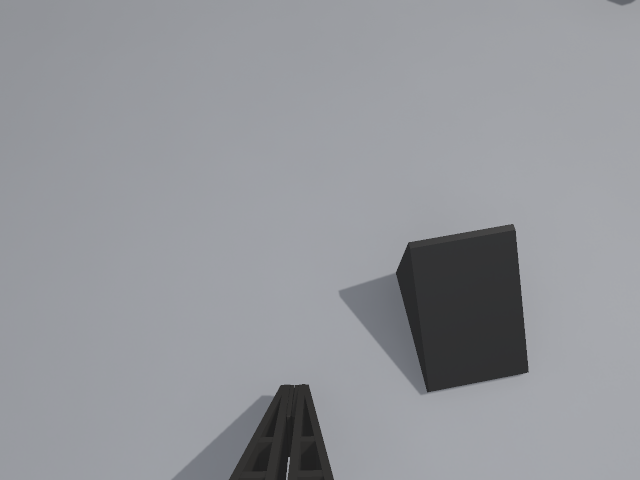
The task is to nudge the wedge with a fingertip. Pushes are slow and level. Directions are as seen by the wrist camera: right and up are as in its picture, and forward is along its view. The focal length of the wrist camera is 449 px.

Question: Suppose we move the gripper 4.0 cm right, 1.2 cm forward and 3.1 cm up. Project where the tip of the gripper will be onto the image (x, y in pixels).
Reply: [418, 294]

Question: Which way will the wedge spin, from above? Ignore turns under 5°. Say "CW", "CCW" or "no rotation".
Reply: CW
